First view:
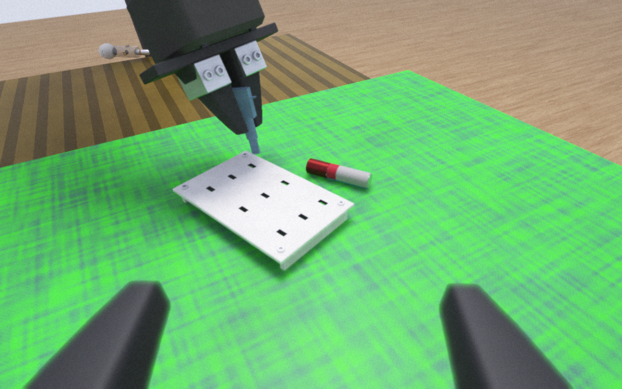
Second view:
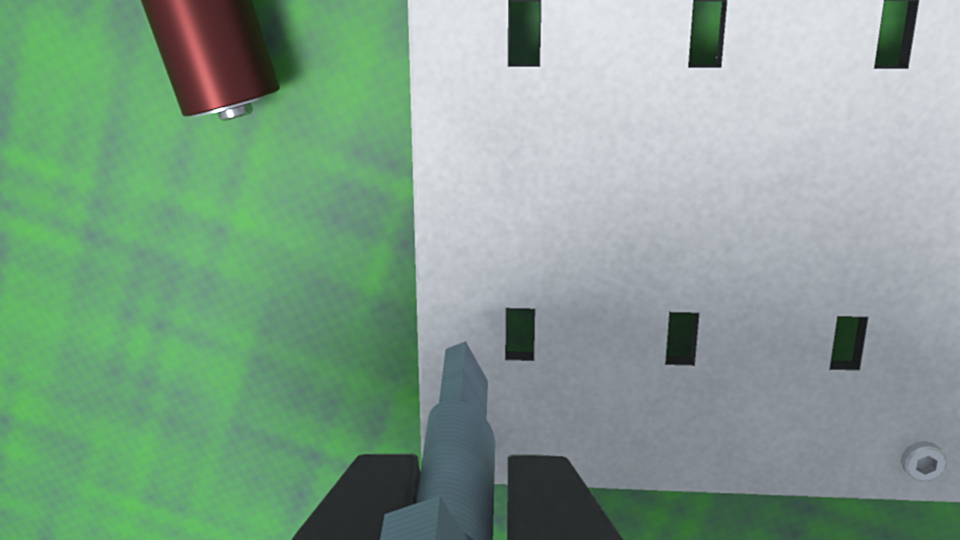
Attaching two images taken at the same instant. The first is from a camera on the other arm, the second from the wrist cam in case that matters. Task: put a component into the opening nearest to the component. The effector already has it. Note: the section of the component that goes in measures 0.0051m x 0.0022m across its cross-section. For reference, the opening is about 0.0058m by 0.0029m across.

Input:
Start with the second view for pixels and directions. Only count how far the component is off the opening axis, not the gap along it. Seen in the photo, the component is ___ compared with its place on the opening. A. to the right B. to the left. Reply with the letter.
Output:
B

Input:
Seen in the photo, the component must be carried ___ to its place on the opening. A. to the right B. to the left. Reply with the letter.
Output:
A

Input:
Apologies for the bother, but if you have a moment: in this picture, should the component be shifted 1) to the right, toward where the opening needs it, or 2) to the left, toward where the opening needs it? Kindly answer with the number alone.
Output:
1

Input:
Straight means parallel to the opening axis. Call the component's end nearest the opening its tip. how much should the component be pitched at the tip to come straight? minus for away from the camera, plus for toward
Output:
-8°

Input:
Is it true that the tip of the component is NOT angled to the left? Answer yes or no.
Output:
no

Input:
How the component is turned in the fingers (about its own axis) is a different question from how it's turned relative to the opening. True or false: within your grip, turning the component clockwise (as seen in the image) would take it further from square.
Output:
False

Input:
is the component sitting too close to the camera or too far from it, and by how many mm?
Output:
too far from the camera, 0.6 mm

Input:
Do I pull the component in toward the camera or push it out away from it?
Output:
Pull it in toward the camera, 0.6 mm.

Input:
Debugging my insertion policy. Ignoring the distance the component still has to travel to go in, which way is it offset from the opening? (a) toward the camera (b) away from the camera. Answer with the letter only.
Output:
b

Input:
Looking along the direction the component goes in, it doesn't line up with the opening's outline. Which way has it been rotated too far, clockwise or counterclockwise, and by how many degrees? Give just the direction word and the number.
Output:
counterclockwise 25

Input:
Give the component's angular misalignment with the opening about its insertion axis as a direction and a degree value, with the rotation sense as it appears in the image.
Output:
anticlockwise 25 deg

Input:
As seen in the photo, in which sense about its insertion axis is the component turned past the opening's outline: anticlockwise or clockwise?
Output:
anticlockwise
